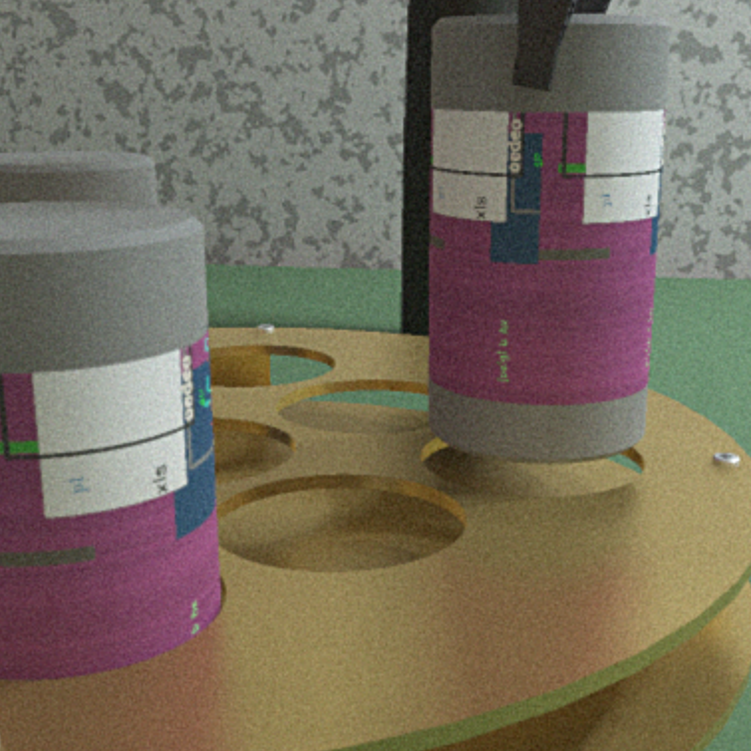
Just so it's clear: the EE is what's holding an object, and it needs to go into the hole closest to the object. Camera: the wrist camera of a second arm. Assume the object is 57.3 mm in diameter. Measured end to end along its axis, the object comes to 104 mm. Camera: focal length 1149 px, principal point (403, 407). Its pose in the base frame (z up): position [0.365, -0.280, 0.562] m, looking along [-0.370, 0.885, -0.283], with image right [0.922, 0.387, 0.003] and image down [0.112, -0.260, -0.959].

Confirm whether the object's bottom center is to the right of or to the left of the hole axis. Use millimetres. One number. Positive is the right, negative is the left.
+0.7
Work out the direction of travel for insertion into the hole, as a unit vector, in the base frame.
[0.00, 0.00, -1.00]
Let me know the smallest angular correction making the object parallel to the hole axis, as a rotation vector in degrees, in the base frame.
[0, 0, 0]
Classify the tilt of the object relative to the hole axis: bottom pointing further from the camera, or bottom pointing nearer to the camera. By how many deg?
0 deg
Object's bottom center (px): (535, 431)
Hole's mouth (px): (531, 456)
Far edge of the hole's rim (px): (533, 424)
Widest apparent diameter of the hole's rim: 224 px
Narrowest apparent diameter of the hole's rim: 72 px
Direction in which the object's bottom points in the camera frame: [0.00, 0.96, 0.28]
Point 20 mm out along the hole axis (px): (534, 384)
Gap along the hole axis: 6.9 mm
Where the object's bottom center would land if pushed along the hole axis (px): (534, 456)
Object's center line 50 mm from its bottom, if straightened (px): (542, 244)
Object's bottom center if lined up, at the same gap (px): (532, 432)
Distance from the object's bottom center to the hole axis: 0.9 mm
